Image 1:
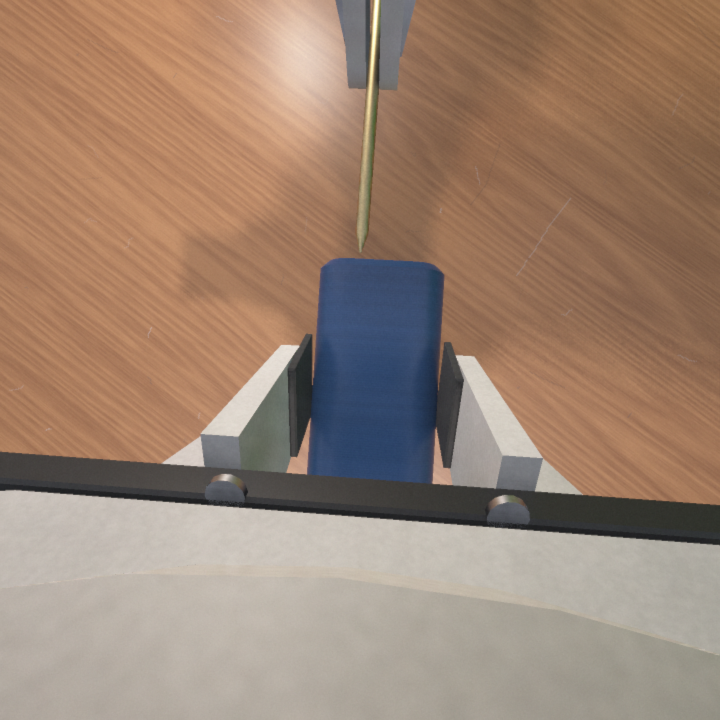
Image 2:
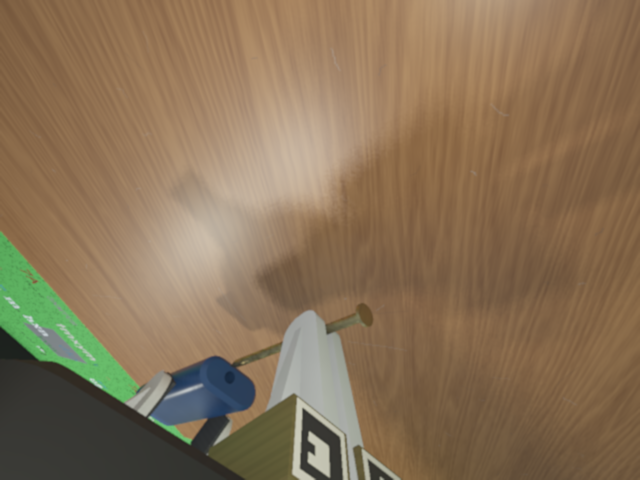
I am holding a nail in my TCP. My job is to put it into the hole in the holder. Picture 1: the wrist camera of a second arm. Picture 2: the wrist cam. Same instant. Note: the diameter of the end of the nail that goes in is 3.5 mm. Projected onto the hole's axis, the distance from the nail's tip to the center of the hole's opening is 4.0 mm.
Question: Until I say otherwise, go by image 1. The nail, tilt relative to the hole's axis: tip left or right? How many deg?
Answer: left, 1°
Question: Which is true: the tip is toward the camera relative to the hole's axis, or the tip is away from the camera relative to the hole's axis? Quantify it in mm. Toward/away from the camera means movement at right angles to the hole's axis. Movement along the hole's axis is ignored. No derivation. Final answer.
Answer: away, 3 mm
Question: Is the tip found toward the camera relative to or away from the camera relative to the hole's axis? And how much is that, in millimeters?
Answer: away, 3 mm
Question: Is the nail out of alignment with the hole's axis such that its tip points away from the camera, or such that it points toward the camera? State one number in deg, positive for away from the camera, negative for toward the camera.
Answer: -2
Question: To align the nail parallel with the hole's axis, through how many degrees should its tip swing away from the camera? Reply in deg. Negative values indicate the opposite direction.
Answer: 2
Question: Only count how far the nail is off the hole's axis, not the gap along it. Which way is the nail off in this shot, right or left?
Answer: It's off to the left.
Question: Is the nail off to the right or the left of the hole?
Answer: It's off to the left.
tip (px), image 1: [360, 252]
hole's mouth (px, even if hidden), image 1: [374, 266]
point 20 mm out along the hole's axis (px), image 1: [379, 188]
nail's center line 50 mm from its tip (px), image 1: [374, 67]
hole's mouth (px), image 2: [229, 377]
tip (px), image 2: [230, 366]
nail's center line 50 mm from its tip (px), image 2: [310, 335]
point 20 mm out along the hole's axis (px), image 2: [256, 368]
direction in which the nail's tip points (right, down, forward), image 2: [-0.72, 0.42, 0.55]
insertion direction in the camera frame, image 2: [-0.71, 0.41, 0.58]
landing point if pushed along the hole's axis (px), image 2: [225, 367]
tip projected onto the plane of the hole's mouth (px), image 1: [359, 267]
